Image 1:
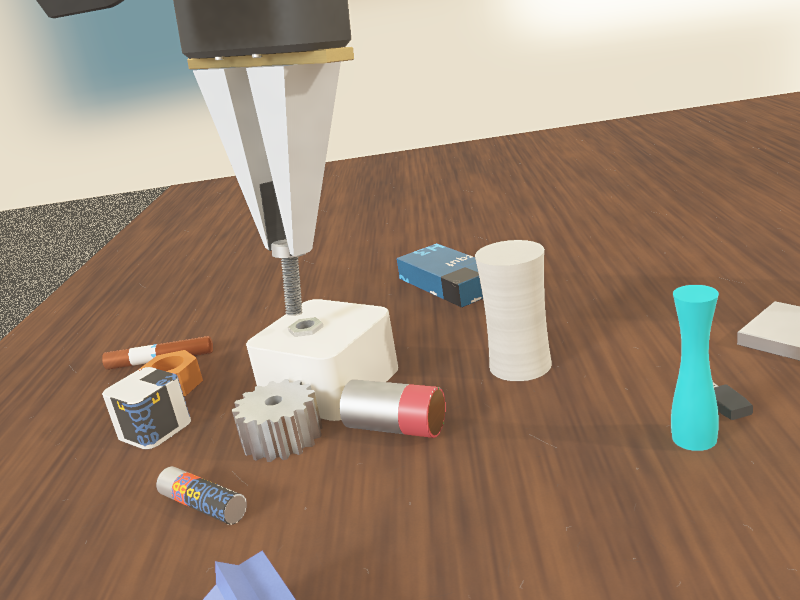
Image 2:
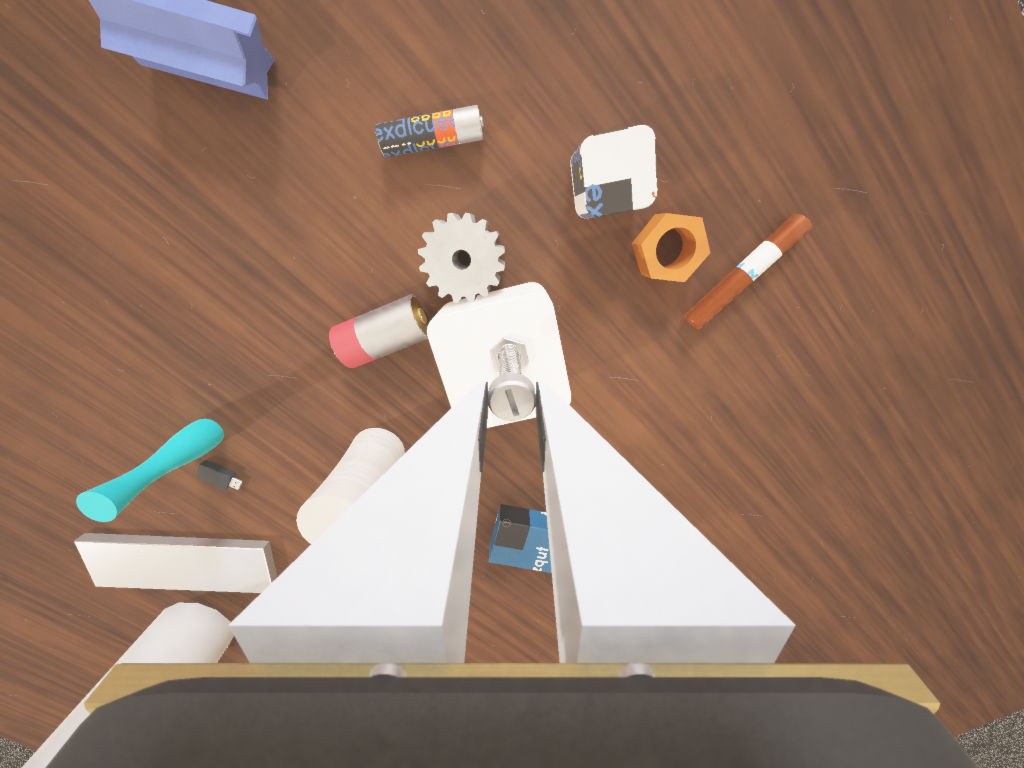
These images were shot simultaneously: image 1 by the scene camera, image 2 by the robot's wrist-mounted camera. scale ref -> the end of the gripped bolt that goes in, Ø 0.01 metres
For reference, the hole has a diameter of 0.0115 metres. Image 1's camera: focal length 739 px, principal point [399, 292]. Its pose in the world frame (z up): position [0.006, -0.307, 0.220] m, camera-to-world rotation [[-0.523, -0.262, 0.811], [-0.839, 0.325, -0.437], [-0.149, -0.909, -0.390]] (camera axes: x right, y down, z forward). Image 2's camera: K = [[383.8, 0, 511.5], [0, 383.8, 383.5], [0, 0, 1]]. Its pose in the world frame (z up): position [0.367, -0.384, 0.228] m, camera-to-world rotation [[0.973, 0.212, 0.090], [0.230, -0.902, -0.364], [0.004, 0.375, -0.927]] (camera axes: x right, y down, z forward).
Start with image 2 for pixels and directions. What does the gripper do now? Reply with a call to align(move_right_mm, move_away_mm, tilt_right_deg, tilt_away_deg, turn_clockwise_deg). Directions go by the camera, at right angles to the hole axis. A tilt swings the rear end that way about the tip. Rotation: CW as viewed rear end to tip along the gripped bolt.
align(0.1, 5.6, -2, -10, 0)
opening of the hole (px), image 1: [305, 324]
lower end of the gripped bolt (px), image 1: [294, 313]
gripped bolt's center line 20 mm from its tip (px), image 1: [291, 280]
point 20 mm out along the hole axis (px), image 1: [298, 293]
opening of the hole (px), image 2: [509, 357]
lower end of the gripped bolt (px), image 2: [509, 352]
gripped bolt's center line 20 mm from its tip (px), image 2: [510, 373]
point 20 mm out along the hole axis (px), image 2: [509, 371]
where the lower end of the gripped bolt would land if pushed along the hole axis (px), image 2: [509, 346]
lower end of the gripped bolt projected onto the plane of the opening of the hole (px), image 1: [297, 328]

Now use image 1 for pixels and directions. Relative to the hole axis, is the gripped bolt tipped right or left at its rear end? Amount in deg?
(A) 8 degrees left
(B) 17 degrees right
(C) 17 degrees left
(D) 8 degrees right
D

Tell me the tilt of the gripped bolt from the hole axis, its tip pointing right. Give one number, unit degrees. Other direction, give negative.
-8
